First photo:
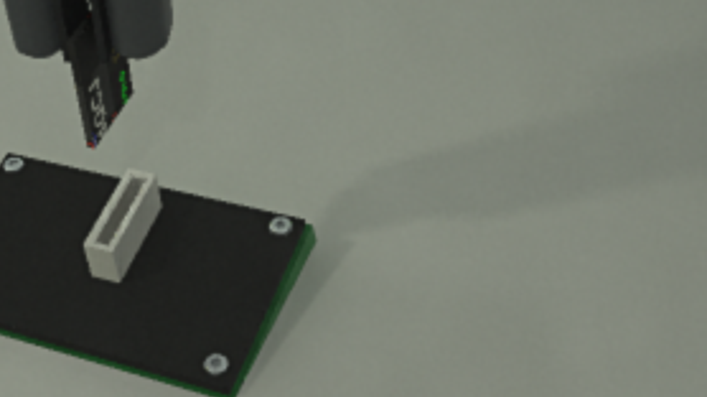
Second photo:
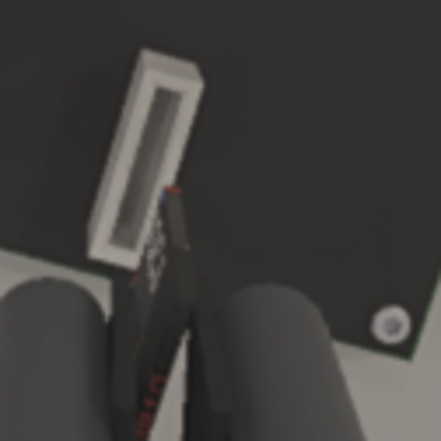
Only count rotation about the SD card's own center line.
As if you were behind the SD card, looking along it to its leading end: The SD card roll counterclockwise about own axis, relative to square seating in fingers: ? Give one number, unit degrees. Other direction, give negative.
-14
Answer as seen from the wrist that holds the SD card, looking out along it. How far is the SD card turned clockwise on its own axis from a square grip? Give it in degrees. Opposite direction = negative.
14
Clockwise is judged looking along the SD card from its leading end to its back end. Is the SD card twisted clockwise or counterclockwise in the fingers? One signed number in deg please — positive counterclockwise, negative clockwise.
14
